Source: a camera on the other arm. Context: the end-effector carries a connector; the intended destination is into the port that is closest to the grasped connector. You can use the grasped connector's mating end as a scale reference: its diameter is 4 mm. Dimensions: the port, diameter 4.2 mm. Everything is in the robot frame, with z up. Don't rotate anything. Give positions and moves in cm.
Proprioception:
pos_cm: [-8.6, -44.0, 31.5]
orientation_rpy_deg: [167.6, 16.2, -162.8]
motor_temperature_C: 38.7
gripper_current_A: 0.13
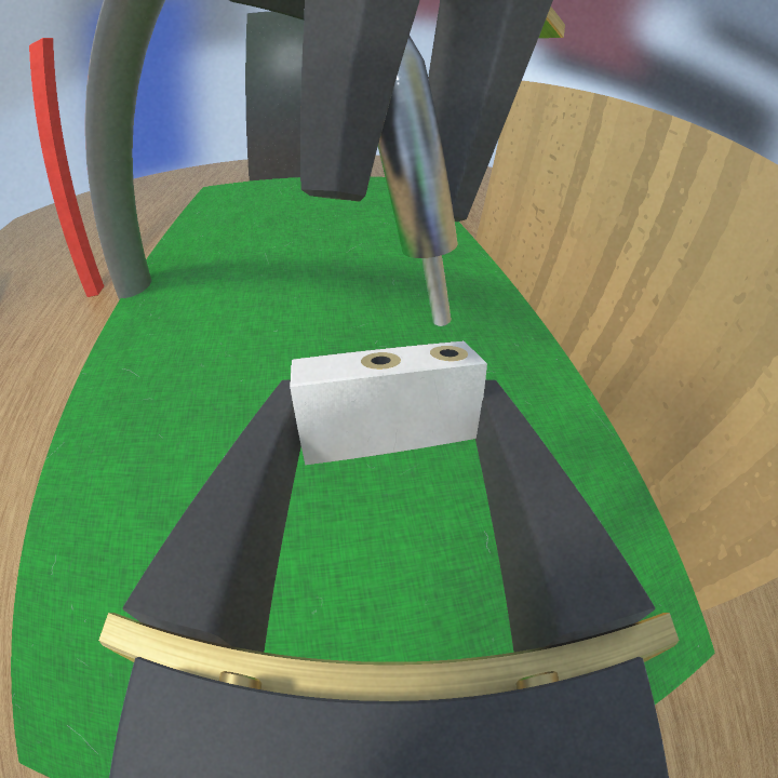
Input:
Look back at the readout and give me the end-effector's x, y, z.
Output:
[-8.6, -44.0, 31.5]
